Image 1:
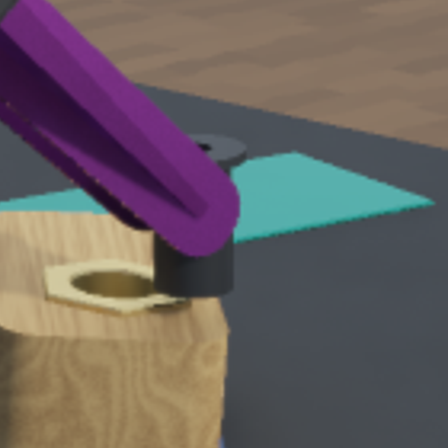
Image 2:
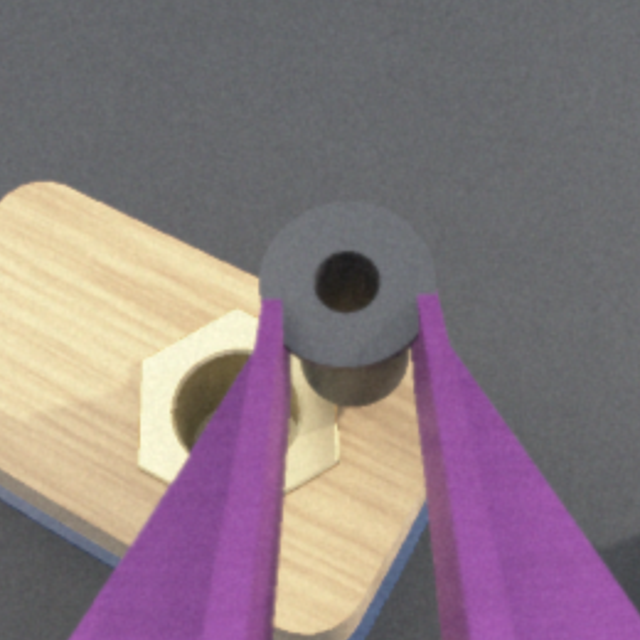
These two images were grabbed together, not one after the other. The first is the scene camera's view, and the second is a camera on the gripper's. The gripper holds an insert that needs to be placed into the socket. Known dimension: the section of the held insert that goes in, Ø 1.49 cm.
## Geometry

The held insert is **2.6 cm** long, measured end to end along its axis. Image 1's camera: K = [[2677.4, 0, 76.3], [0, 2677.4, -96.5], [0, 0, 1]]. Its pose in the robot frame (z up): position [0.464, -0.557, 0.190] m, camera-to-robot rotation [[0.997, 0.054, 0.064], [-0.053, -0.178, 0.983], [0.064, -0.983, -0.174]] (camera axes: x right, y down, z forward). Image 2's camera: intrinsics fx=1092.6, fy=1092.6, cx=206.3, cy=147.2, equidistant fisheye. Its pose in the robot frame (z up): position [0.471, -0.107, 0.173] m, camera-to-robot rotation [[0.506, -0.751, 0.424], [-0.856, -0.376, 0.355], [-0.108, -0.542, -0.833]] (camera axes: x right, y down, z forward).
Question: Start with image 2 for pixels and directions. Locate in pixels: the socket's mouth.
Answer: (236, 409)

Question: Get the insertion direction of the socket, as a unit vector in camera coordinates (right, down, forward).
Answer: [0.11, 0.54, 0.83]

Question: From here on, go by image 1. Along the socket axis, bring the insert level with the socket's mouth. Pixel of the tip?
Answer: (191, 305)

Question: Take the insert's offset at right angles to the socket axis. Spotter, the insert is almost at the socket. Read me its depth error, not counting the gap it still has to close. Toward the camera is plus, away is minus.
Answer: +9.6 mm

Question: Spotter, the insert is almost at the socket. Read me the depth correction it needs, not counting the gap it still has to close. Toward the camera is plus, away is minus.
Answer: -9.6 mm

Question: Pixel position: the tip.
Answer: (193, 286)

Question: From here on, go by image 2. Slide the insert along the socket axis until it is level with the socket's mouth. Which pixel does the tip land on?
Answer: (354, 364)

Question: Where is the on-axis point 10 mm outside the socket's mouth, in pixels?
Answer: (230, 384)

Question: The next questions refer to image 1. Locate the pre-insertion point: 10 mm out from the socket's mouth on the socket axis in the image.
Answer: (119, 232)

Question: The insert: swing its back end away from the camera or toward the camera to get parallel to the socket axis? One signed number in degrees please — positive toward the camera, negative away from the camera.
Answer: 0

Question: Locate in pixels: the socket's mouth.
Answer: (116, 283)

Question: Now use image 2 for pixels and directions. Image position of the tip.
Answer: (354, 354)

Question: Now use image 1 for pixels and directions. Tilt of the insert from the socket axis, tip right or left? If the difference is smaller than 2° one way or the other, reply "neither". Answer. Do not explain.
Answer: right

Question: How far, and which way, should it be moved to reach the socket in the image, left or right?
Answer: 14.4 mm left

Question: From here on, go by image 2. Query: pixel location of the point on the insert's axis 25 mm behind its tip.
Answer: (347, 286)

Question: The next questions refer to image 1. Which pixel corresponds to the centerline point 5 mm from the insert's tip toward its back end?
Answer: (193, 260)
